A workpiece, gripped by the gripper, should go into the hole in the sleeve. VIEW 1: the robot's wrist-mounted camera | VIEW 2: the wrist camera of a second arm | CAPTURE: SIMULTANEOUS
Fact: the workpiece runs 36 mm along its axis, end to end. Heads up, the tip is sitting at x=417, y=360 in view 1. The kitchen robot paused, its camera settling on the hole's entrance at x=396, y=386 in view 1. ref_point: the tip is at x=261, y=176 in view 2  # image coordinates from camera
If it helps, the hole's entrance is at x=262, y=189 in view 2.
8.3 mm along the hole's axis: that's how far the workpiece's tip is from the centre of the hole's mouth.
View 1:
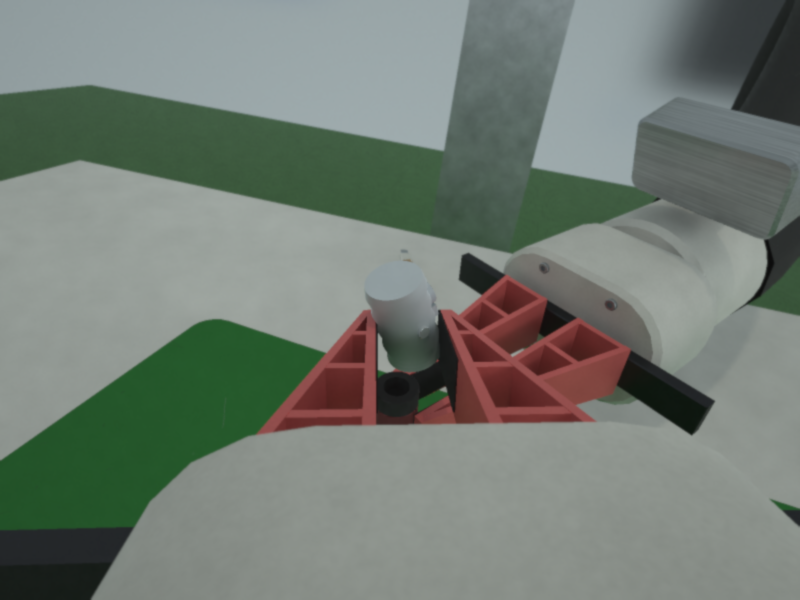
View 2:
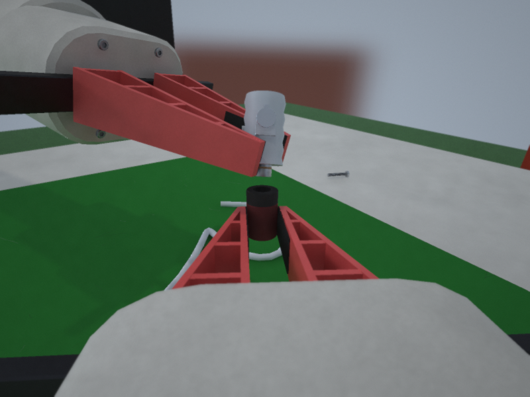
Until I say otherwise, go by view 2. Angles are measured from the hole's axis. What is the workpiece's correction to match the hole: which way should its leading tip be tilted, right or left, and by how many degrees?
Right, 2 degrees

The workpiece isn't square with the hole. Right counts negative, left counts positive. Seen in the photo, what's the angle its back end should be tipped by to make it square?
2°

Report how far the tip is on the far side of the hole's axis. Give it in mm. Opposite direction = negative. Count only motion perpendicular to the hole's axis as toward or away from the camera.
-7.8

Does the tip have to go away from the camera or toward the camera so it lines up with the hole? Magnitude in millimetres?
7.8 mm away

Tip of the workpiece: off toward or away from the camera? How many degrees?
Toward, 16°
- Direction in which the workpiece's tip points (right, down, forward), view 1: [0.22, 0.72, 0.66]
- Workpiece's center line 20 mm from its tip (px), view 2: x=263, y=131
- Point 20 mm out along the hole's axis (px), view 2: x=262, y=147
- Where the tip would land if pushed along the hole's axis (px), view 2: x=261, y=194
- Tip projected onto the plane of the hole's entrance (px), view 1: x=416, y=378

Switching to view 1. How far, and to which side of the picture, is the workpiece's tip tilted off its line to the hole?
14° to the right

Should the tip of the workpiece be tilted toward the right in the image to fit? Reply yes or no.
no

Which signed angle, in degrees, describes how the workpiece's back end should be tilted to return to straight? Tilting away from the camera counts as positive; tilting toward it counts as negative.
+8°
